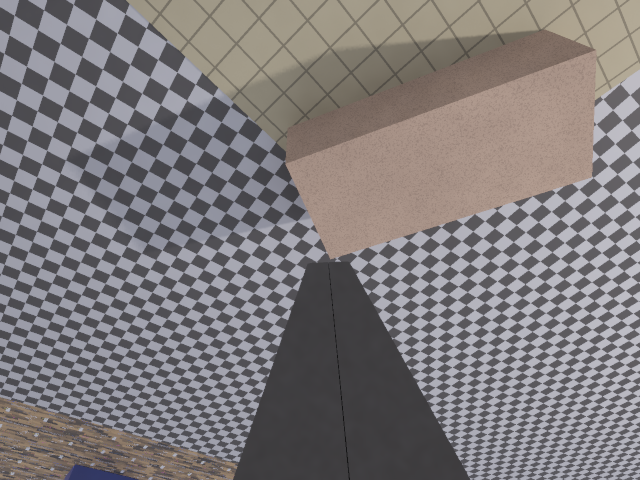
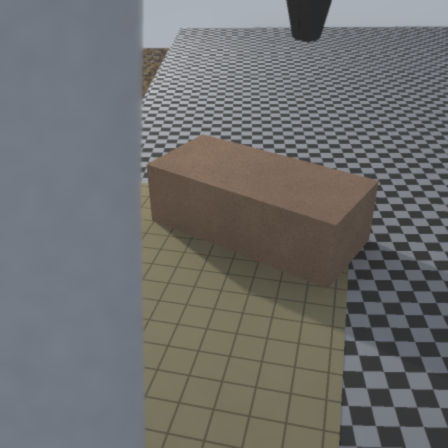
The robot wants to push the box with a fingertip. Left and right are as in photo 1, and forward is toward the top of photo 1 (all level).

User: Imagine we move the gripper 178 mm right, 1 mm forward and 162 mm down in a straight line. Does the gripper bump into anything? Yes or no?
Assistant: Yes
